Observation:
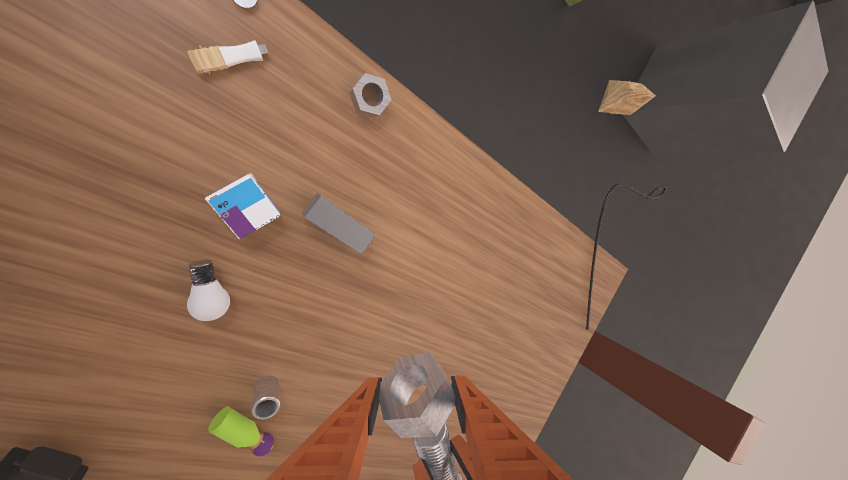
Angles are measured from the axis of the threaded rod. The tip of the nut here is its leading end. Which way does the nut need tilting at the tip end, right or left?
Left
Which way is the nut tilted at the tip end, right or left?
Right
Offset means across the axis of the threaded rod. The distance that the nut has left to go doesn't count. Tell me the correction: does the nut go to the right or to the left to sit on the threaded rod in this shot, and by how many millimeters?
To the left, 1.3 millimeters
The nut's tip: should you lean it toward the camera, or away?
away
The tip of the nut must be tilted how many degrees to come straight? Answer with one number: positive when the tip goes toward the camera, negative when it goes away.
-5°
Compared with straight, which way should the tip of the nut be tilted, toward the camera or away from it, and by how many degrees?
Away from the camera, 5°
